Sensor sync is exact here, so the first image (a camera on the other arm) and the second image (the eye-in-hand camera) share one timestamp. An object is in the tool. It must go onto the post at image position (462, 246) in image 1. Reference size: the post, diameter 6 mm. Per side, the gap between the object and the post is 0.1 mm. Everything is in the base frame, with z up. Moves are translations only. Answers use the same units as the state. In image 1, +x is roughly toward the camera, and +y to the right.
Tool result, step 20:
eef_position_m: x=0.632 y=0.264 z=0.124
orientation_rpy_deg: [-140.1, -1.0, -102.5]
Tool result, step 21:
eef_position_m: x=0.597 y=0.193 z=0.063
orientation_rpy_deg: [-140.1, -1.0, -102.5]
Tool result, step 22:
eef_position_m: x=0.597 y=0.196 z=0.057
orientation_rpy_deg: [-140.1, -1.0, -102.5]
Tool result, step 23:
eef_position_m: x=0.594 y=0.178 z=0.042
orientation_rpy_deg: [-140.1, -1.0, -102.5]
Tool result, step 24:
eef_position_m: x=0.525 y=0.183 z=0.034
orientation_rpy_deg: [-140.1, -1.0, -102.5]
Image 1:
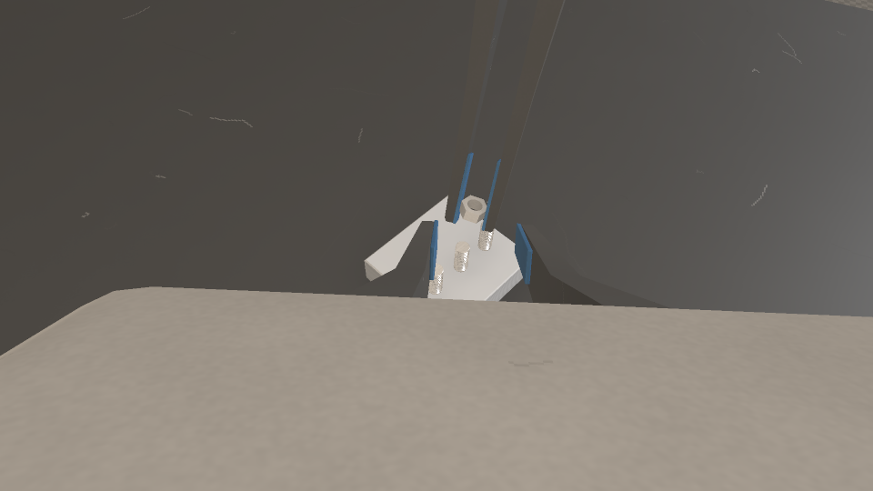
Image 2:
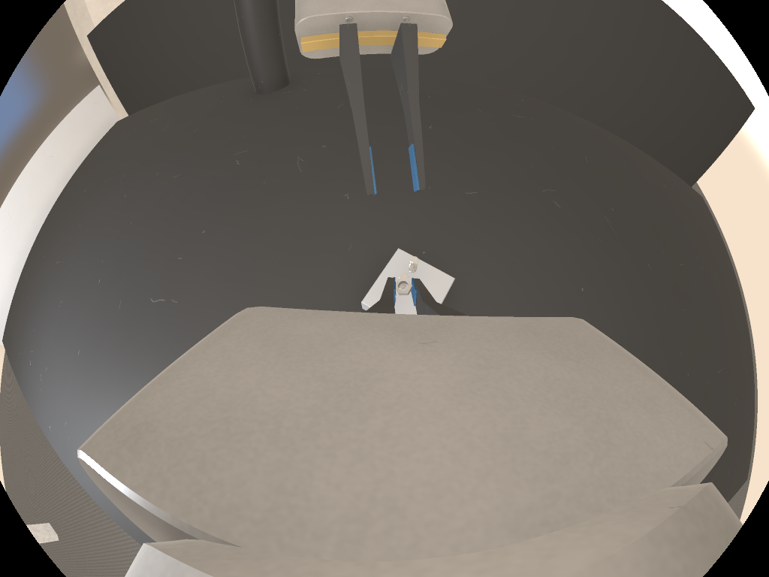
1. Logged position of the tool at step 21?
x=0.597 y=0.193 z=0.063

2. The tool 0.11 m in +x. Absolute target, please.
x=0.635 y=0.183 z=0.034

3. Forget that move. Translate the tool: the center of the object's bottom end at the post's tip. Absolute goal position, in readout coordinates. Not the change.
x=0.536 y=0.180 z=0.027

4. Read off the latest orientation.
[-140.1, -1.0, -102.5]
